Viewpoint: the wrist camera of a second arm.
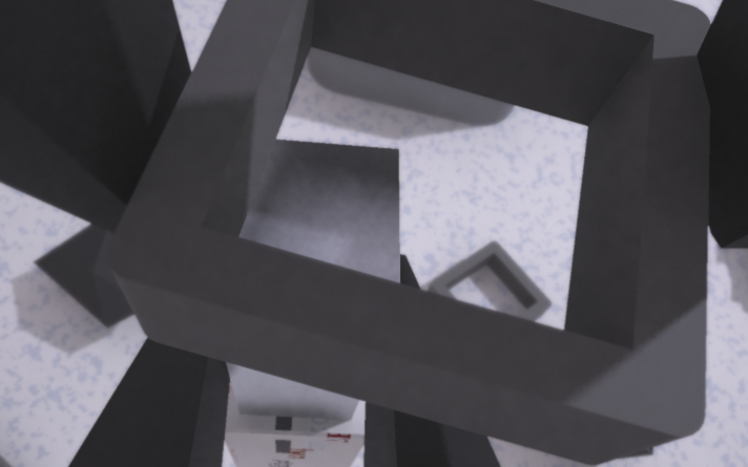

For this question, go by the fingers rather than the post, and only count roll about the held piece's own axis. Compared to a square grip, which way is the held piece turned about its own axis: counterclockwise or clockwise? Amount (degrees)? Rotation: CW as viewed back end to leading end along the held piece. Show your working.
Across its leading end, its midline runs from (215, 145) to (625, 262)
Square in the fingers, that would run from (204, 184) to (623, 221)
So it's rolled about 13° clockwise
Answer: 13° clockwise
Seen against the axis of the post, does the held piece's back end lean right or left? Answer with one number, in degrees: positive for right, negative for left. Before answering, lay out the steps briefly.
Leading end at (420, 203)
10 mm back along its center line: (448, 138)
If it were straight, that would be at (445, 137)
The difference has a component of 3.3 px right
At about 12.15 px/mm, that's 3.3 / 12.15 = 0.3 mm
Its back end leans asin(0.3 / 10) = 2° that way, so its leading end points left
Answer: 2
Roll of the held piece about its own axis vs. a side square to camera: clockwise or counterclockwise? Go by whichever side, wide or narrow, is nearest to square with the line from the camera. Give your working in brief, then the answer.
Across its leading end, its midline runs from (215, 145) to (625, 262)
Square to the camera, that would run from (226, 124) to (621, 285)
So it's rolled about 8° counterclockwise
Answer: Counterclockwise
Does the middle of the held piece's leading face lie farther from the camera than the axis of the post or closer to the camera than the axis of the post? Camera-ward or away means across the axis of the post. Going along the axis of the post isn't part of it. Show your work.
Leading end at (420, 203), post at (309, 215)
Gap along the axis ≈ 7.7 mm
Pushed straight on, it lands at (406, 242)
Its miss has a component of 5.9 px closer to the camera
Scale that way ≈ 7.95 px/mm
Offset = 5.9 / 7.95 = 0.7 mm
Answer: Closer
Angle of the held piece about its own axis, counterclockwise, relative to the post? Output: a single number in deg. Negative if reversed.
-13
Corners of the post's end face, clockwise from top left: (227, 135), (399, 148), (400, 304), (206, 292)
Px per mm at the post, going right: 9.2
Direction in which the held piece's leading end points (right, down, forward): [-0.12, 0.39, 0.91]
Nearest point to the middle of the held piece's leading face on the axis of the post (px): (312, 174)
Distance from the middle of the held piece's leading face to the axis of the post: 10.9 mm
